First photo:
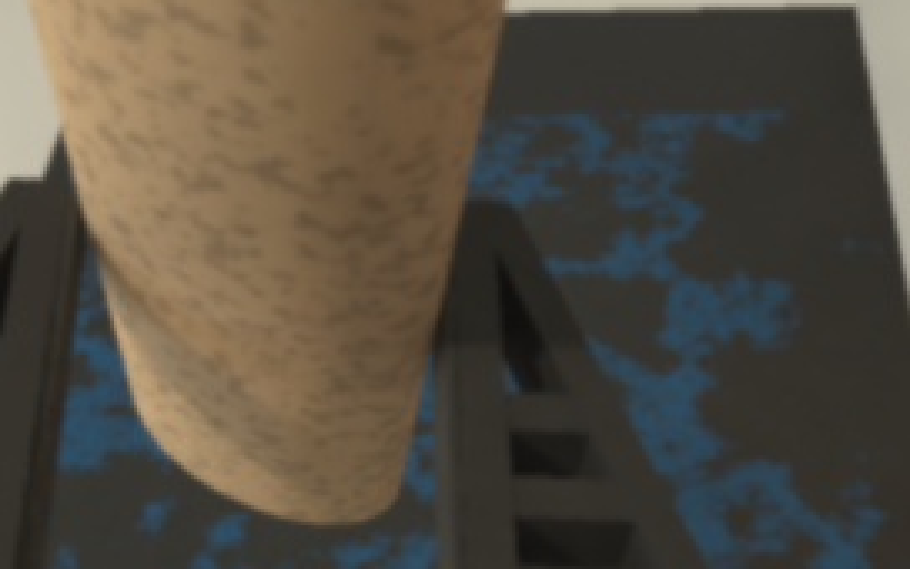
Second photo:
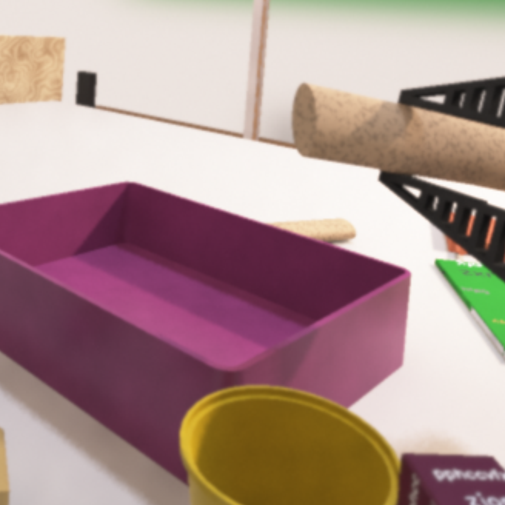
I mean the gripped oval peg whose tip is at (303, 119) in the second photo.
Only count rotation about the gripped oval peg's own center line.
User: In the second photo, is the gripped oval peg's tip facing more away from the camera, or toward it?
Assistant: Toward
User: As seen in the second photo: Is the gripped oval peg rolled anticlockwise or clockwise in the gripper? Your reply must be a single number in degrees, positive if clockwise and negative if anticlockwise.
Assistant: -25
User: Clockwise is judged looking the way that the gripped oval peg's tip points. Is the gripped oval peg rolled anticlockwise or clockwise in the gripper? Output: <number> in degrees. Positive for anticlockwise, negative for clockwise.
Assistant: -25
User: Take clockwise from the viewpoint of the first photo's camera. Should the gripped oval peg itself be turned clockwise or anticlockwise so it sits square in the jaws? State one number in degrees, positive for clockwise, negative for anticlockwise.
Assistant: -25
